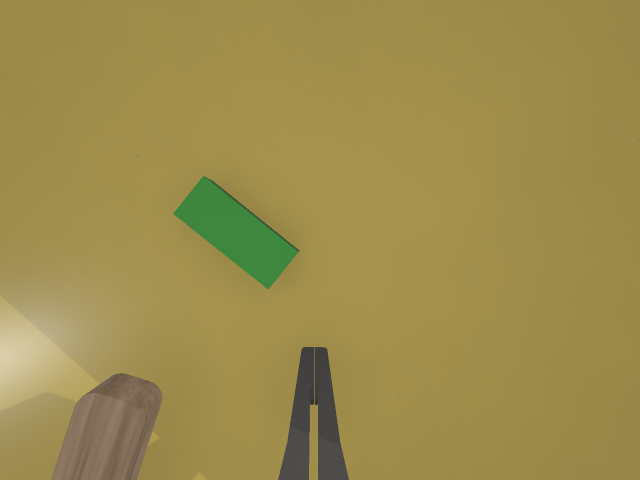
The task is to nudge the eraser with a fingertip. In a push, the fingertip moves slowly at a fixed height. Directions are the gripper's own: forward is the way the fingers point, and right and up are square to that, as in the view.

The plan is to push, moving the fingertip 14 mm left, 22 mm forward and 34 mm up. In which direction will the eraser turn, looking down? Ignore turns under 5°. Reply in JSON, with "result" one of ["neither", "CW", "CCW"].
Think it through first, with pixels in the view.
The push goes from (314, 349) to (283, 261).
In the view, it goes mostly up.
The center of mass is at (239, 233).
The push's line passes right of the center of mass.
Pushing up, right of the center of mass, turns it counterclockwise.
Answer: {"result": "CCW"}

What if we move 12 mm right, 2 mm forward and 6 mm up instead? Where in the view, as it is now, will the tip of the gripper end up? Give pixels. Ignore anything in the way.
(342, 337)
